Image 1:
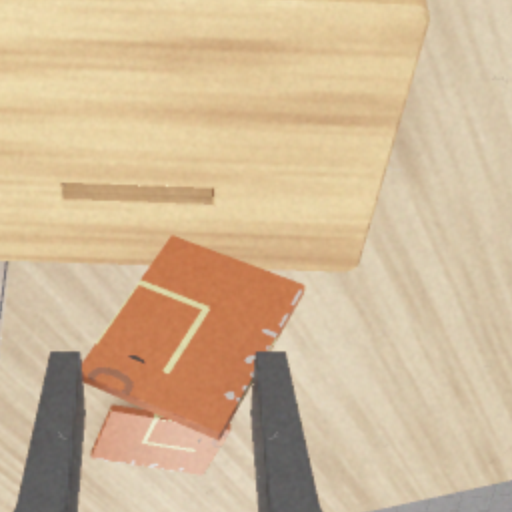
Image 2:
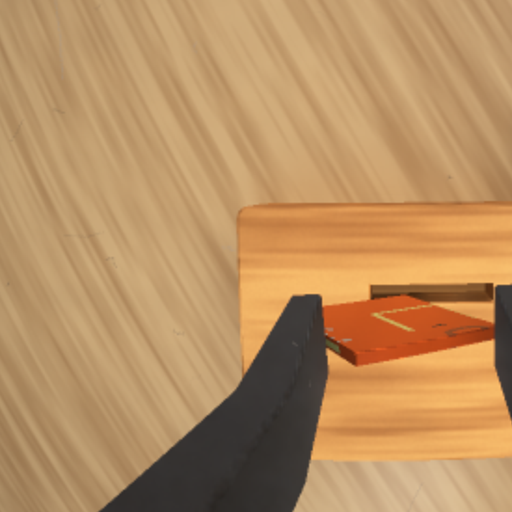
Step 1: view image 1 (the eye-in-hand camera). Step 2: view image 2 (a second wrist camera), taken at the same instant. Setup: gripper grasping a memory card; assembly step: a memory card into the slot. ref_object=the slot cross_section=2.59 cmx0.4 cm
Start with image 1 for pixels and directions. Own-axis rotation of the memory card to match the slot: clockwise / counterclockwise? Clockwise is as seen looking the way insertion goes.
clockwise
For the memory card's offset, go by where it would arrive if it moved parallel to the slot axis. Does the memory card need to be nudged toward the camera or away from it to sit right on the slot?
Toward it
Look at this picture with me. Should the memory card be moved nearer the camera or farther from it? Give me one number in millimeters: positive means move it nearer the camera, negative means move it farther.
+1 mm
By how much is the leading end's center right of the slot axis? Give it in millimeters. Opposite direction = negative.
+17
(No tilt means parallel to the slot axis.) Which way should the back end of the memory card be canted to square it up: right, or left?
It should be canted right.
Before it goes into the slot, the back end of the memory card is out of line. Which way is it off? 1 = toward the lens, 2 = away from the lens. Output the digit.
1
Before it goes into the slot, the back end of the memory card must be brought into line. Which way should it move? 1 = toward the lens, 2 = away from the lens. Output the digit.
2
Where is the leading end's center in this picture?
[237, 263]
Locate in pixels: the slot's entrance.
[138, 195]
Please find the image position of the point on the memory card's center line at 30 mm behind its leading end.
[152, 396]
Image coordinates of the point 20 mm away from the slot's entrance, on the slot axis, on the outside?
[135, 284]
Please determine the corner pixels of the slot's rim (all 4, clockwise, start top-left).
[62, 183], [214, 189], [212, 205], [63, 200]
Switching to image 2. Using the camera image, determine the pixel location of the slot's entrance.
[432, 293]
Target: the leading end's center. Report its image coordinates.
[347, 308]
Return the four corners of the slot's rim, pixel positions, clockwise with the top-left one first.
[370, 284], [493, 283], [493, 301], [370, 303]
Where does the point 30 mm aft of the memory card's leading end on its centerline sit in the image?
[426, 342]
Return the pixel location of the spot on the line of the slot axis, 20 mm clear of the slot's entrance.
[438, 312]
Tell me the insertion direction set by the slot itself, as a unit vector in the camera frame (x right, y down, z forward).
[0.01, 0.01, 1.00]
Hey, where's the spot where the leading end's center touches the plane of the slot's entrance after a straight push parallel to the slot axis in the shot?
[352, 294]
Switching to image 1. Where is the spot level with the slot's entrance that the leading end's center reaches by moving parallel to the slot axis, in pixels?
[234, 198]
